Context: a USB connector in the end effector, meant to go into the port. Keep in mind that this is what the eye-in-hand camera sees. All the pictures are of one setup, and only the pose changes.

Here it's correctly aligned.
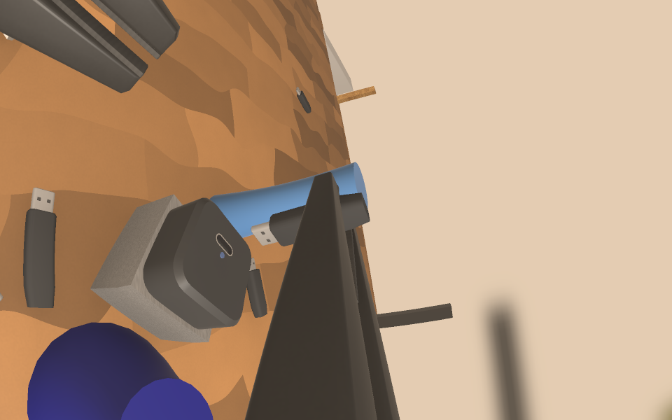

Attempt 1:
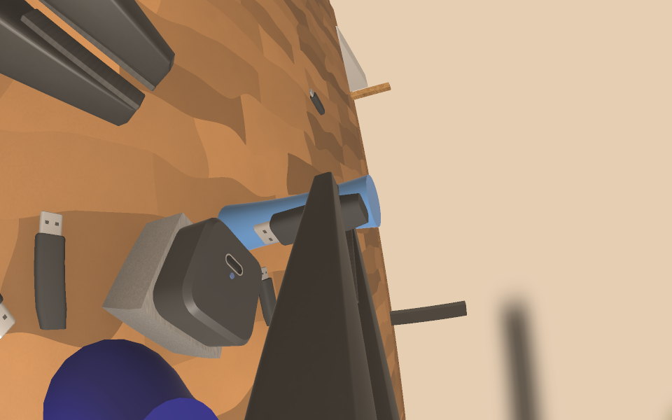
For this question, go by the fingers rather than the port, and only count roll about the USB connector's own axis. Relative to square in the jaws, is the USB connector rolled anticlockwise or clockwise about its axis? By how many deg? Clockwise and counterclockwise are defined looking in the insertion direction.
clockwise, 3°
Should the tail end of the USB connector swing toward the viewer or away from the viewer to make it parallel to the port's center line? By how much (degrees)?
away, 3°
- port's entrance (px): (234, 264)

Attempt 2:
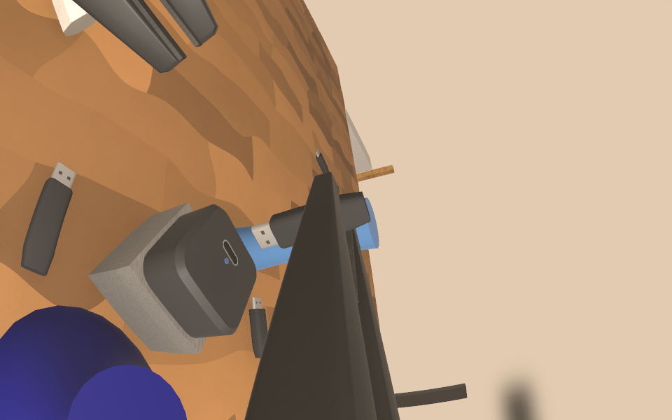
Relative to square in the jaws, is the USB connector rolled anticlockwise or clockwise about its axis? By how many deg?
clockwise, 14°
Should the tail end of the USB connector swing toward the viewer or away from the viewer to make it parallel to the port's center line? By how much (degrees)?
toward, 1°
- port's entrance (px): (230, 252)
